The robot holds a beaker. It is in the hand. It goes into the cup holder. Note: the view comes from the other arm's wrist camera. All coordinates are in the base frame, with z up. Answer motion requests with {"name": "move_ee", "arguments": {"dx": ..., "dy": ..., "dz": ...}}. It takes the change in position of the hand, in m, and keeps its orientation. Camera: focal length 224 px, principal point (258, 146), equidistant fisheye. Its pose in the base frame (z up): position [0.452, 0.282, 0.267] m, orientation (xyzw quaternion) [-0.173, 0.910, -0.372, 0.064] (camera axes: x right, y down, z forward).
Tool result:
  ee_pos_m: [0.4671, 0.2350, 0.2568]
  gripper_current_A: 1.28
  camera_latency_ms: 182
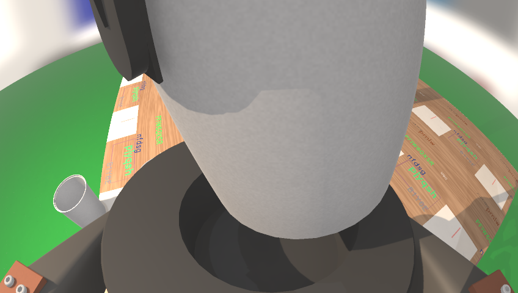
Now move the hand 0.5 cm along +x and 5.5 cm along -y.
{"name": "move_ee", "arguments": {"dx": 0.0050, "dy": -0.0550, "dz": 0.0000}}
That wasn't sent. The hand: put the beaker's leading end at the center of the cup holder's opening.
{"name": "move_ee", "arguments": {"dx": 0.0056, "dy": 0.0098, "dz": -0.0153}}
